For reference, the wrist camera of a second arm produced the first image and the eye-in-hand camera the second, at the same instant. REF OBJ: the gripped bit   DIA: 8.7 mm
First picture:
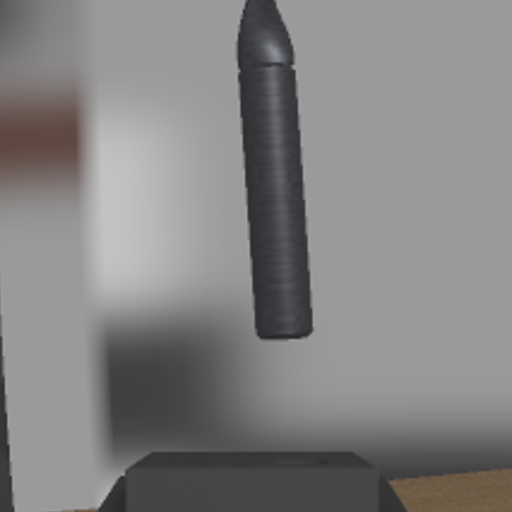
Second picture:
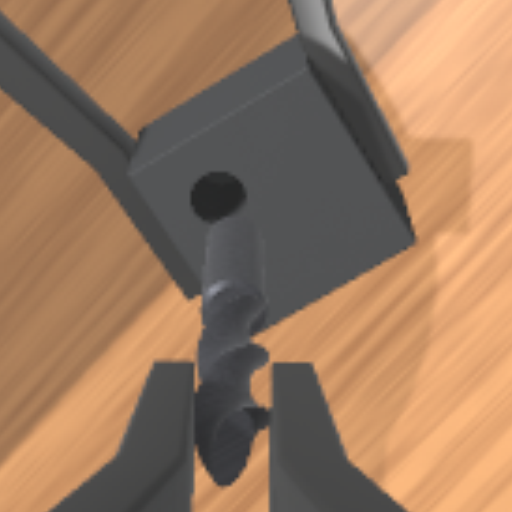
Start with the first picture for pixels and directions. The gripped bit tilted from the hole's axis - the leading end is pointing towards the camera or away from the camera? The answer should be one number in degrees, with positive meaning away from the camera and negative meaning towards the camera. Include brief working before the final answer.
If it were straight, the gripped bit would be seen about 93° from end-on
It's seen about 87° from end-on
Its rear end leans 93 - 87 = 6° towards the camera, so its leading end points away from the camera
Answer: 6
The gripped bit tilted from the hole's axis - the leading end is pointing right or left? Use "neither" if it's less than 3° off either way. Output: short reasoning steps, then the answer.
Leading end at (284, 338)
50 mm back along its center line: (262, 15)
If it were straight, that would be at (283, 23)
The difference has a component of 20.5 px left
At about 6.48 px/mm, that's 20.5 / 6.48 = 3.2 mm
Its rear end leans asin(3.2 / 50) = 4° that way, so its leading end points right
Answer: Right
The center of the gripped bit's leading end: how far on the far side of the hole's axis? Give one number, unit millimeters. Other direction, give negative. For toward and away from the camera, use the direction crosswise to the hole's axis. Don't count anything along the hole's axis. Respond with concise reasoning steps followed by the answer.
The first picture: leading end at (284, 338), hole at (298, 462)
The second picture: leading end at (234, 241), hole at (218, 198)
Let g be the gap along the axis, d the offset away from the first picture's camera, and s the offset to the right in the first picture
s ≈ -2.0 mm
In the first picture it looks 18.6 mm out along the axis: 1.0 g + 0.08 d = 18.6
In the second picture it looks 6.6 mm out along the axis: 0.31 g + 0.79 d + 0.53 s = 6.6
Solving: g = 18.4 mm, d = 2.5 mm
Answer: 2.5
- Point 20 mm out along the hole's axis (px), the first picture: (298, 327)
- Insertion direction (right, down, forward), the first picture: [0.00, 1.00, 0.06]
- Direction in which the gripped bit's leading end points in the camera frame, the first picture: [0.07, 0.99, 0.15]
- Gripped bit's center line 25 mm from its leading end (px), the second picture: (234, 281)
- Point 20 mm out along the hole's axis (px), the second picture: (215, 237)
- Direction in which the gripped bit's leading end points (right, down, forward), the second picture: [-0.01, -0.28, 0.96]
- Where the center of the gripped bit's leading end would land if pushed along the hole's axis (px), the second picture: (236, 204)
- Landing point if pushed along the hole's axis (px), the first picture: (284, 460)
